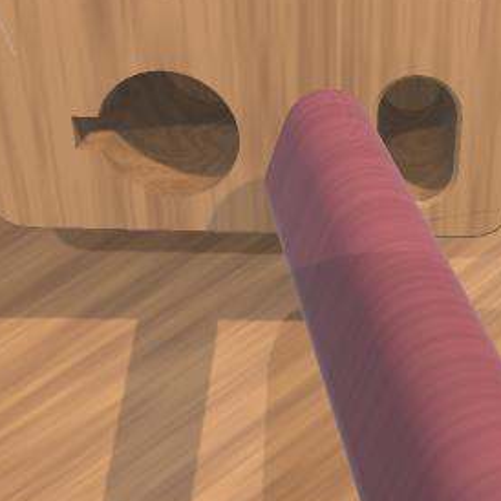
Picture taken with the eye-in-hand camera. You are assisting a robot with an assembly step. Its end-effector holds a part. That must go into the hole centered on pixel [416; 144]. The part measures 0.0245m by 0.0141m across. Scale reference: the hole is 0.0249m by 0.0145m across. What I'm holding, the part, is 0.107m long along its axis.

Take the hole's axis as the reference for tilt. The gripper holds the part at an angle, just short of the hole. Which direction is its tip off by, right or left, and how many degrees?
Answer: Left, 16 degrees

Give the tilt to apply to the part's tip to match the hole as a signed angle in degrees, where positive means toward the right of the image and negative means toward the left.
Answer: +16°

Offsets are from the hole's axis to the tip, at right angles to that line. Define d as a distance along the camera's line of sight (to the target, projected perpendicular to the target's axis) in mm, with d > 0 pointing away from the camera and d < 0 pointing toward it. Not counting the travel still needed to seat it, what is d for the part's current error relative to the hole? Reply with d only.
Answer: -2.5

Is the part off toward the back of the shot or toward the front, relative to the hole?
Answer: Toward the front

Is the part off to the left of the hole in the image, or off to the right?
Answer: It's off to the left.

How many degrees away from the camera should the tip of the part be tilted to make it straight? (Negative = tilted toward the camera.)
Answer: 4°

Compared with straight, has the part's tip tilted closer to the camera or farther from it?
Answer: Closer to the camera.

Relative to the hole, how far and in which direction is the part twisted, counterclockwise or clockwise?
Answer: It's twisted 19° clockwise.

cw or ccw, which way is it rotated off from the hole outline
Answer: cw
